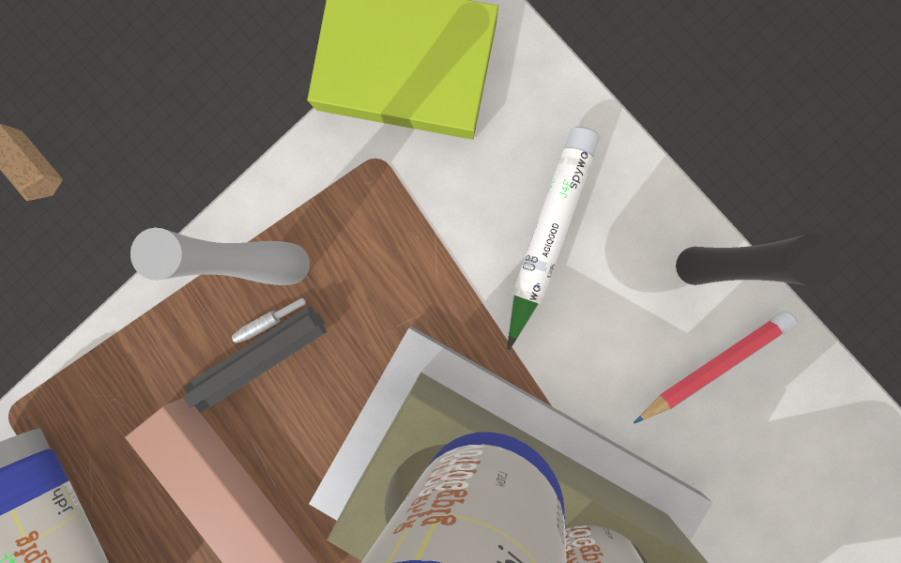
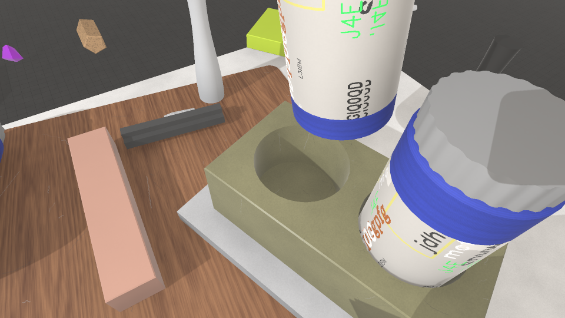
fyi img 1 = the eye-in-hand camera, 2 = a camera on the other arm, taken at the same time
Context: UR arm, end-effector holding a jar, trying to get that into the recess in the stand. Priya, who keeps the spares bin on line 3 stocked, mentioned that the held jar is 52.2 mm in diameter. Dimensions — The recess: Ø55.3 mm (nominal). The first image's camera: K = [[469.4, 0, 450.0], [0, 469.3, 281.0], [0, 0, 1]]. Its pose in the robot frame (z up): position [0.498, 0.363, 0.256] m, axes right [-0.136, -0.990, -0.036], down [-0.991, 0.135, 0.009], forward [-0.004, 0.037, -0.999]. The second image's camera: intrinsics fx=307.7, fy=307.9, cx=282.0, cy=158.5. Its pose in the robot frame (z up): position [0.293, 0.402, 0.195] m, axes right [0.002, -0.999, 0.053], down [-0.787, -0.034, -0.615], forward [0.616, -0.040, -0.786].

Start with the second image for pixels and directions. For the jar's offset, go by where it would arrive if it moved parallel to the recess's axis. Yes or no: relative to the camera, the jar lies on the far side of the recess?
Yes
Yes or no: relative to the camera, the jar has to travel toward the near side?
Yes
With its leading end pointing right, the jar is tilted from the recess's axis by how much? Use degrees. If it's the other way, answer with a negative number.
10.7
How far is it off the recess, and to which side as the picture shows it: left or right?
15.0 mm to the right
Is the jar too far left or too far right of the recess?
right
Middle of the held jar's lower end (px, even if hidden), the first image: [491, 501]
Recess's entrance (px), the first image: [448, 508]
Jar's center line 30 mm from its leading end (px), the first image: [477, 547]
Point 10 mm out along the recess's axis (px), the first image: [447, 520]
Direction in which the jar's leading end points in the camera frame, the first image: [0.22, -0.01, 0.98]
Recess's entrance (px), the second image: [302, 160]
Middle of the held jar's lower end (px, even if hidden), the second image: [341, 106]
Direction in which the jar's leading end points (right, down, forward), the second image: [0.13, 0.63, 0.76]
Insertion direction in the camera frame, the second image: [-0.05, 0.62, 0.79]
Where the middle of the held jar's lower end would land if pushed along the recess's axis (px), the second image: [332, 142]
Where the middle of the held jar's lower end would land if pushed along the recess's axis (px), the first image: [487, 469]
